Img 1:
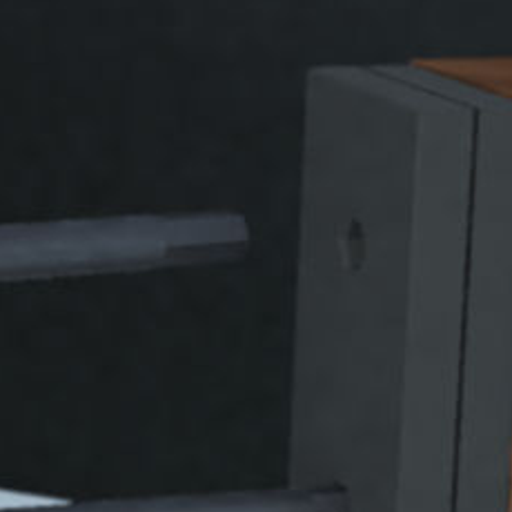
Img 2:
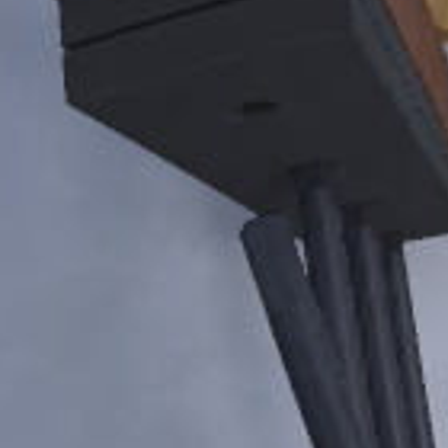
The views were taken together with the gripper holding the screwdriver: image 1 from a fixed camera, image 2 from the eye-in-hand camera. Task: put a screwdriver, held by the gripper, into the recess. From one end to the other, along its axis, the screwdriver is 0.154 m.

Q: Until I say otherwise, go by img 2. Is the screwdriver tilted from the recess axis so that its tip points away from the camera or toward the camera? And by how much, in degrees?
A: away, 3 deg
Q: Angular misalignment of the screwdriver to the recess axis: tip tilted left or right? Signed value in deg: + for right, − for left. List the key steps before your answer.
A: Tip at (261, 221)
10 mm back along its center line: (291, 309)
If it were straight, that would be at (274, 314)
The difference has a component of 17.2 px right
At about 9.84 px/mm, that's 17.2 / 9.84 = 1.7 mm
Its rear end leans asin(1.7 / 10) = 10° that way, so its tip points left
So: -10
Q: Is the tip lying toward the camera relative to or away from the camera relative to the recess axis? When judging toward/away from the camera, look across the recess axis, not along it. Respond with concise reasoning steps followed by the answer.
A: Img 2: tip at (261, 221), recess at (250, 111)
Img 1: tip at (237, 235), recess at (351, 245)
Let g be the gap along the axis, d the offset away from img 2's camera, and s the offset to the right in img 2
s ≈ -0.4 mm
In img 2 it looks 11.5 mm out along the axis: 0.95 g + 0.32 d = 11.5
In img 1 it looks -1.5 mm across the axis (down is positive): 0.89 d + 0.45 s = -1.5
Solving: g = 12.6 mm, d = -1.5 mm
So: toward
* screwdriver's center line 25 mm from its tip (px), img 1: (18, 251)
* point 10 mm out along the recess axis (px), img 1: (260, 248)
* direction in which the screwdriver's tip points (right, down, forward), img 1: [0.86, -0.09, 0.51]
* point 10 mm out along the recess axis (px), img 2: (262, 199)
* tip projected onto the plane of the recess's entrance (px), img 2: (246, 107)
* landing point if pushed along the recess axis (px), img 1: (352, 230)
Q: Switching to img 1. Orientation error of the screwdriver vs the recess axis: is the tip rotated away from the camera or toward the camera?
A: away
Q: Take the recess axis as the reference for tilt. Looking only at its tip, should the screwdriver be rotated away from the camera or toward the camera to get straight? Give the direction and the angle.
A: Toward the camera, 10°
